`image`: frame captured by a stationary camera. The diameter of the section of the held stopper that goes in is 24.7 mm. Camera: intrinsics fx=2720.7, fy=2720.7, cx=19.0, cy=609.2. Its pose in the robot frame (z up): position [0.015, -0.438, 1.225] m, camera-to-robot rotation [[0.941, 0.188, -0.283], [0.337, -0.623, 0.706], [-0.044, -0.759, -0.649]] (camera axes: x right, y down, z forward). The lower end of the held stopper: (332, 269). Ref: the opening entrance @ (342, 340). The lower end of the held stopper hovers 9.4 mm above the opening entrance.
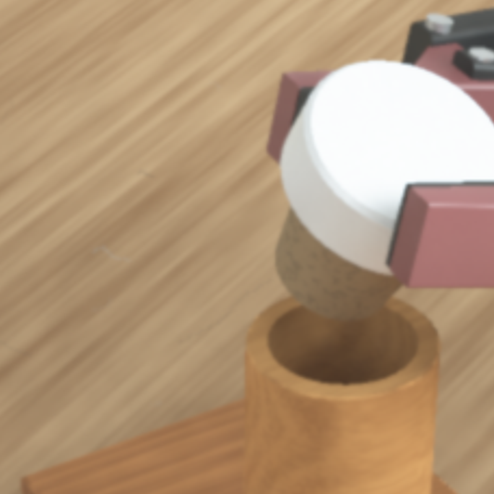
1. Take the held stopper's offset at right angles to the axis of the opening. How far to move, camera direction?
7 mm toward the camera.
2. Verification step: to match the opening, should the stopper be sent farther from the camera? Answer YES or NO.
NO
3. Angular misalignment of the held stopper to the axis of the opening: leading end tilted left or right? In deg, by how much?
20 deg left
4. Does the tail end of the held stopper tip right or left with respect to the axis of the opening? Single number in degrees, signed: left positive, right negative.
-20
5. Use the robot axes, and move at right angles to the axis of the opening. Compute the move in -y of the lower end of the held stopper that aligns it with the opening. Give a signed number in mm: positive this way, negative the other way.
6
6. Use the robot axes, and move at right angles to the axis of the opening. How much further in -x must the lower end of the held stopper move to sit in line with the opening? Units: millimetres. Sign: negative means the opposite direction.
-4
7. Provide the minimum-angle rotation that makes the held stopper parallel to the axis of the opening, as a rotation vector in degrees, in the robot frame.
[-12, -23, 0]
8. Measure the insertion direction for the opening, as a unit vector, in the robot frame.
[0.00, 0.00, -1.00]
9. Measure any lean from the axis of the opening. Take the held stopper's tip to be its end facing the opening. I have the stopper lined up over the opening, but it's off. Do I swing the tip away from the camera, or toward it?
Toward the camera.
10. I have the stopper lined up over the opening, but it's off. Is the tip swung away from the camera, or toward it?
Away from the camera.
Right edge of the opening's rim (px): (418, 342)
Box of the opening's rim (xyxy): [267, 298, 418, 384]
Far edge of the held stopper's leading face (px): (340, 223)
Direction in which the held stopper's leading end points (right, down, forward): [-0.27, 0.49, 0.83]
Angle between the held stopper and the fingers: 92 deg
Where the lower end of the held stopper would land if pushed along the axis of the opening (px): (331, 316)
